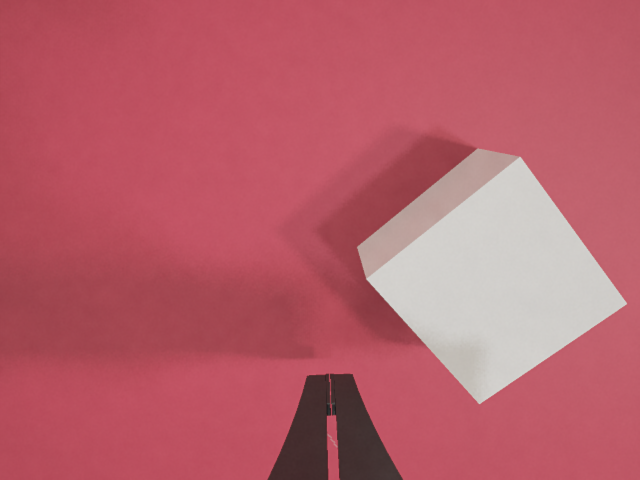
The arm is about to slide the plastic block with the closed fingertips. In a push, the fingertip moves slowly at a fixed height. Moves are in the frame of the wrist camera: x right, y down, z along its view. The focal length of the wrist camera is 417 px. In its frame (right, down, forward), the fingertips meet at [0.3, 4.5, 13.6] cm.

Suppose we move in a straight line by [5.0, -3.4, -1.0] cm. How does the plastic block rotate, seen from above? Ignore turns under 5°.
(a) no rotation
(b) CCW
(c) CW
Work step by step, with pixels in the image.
The push goes from [329, 378] to [495, 277].
In the image, it goes mostly right.
The center of mass is at [478, 272].
The push's line passes below the center of mass.
Pushing right, below the center of mass, turns it counterclockwise.
Answer: b
